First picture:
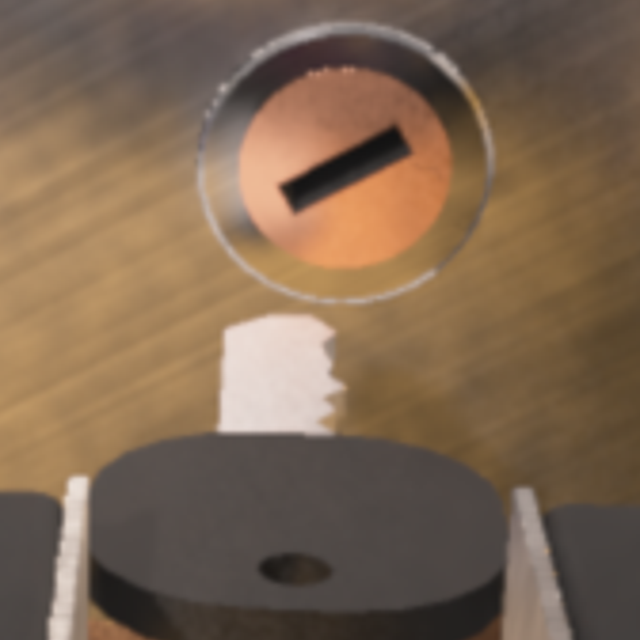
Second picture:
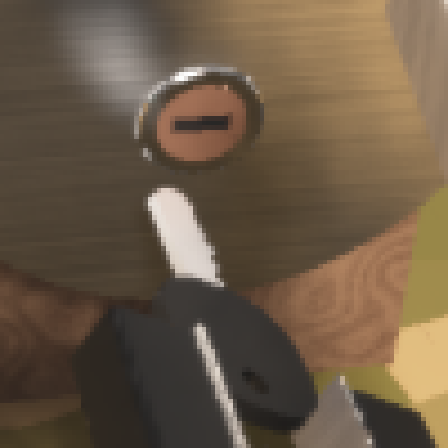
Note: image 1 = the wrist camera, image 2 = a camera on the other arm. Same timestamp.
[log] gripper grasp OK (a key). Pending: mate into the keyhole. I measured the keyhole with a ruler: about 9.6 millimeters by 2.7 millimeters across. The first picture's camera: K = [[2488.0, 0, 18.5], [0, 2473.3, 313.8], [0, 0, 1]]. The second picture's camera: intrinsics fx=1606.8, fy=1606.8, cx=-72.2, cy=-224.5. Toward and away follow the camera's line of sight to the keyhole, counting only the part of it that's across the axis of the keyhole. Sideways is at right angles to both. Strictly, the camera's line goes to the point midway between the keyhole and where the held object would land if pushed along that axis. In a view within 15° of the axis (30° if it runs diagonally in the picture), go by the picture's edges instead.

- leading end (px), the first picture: [290, 329]
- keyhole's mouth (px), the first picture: [344, 169]
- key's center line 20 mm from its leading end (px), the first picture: [292, 443]
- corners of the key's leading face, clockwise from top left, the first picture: [271, 315], [310, 316], [309, 343], [270, 341]
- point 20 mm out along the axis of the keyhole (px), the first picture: [357, 268]
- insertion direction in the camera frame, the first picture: [0.08, -0.37, 0.93]
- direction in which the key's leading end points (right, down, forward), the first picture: [0.10, -0.35, 0.93]
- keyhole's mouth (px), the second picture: [202, 123]
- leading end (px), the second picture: [169, 194]
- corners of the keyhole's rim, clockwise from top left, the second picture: [173, 119], [231, 114], [230, 128], [172, 133]
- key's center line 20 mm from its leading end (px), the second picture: [205, 283]
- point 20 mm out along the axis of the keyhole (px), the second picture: [239, 208]
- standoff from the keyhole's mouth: 9.4 mm
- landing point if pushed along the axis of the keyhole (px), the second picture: [154, 155]
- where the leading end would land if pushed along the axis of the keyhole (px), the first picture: [288, 280]

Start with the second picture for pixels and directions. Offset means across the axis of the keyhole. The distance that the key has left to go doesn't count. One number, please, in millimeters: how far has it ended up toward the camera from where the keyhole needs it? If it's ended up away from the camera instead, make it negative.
-2.4 mm

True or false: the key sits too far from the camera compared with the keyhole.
True

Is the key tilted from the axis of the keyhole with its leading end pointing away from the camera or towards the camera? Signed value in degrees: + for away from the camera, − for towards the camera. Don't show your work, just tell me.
2

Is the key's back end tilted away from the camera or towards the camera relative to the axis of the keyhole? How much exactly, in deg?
2 degrees towards

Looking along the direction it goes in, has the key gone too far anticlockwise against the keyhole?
No

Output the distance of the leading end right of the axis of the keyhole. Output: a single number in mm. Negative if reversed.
-9.0

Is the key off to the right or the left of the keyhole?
It's off to the left.

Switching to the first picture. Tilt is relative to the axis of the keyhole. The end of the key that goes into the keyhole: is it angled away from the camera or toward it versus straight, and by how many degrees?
Away from the camera, 2°

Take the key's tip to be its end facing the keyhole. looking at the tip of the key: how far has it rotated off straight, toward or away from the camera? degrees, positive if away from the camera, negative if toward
+2°

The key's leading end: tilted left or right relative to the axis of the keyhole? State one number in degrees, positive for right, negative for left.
1
